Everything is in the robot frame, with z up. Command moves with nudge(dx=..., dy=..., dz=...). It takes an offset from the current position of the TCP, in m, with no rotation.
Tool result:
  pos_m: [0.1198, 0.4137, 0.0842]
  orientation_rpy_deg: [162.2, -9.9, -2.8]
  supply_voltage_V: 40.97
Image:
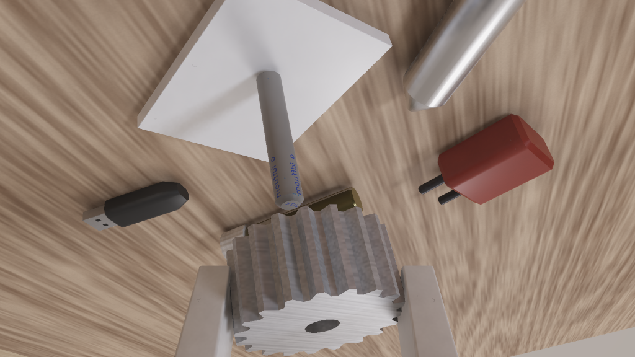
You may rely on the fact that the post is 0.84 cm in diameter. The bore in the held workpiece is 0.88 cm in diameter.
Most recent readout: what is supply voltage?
40.97 V

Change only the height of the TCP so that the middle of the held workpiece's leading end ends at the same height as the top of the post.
nudge(dx=0.0000, dy=0.0000, dz=-0.0160)
